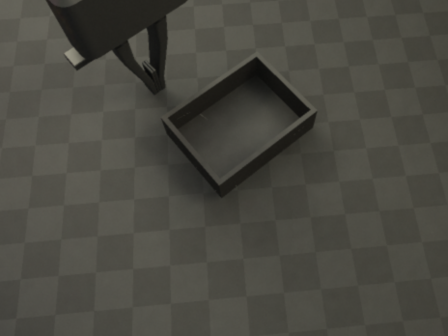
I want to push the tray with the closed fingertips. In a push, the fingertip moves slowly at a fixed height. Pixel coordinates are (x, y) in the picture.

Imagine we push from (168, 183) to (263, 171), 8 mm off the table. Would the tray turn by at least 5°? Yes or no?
Yes
